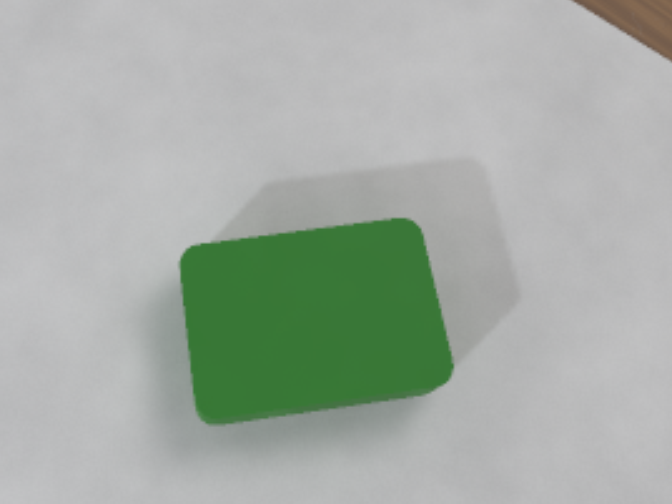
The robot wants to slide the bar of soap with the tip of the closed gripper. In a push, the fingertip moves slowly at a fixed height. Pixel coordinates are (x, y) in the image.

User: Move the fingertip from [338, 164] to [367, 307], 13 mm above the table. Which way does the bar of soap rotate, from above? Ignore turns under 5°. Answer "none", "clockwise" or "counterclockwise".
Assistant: clockwise
